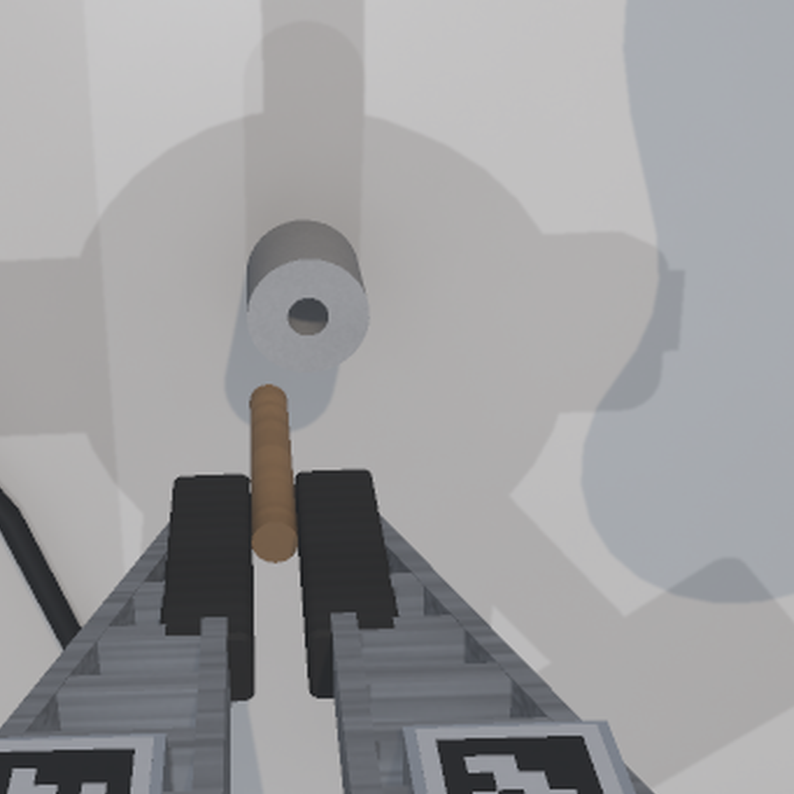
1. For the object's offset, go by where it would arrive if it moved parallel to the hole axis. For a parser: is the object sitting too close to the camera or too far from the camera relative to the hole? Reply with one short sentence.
It is too far from the camera.
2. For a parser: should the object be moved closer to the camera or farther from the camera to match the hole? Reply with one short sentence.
It should be moved closer to the camera.
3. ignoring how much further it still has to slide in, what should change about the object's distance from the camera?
make it closer
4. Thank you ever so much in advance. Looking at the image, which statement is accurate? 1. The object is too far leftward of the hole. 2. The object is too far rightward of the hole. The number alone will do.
1
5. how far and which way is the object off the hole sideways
7.0 mm left
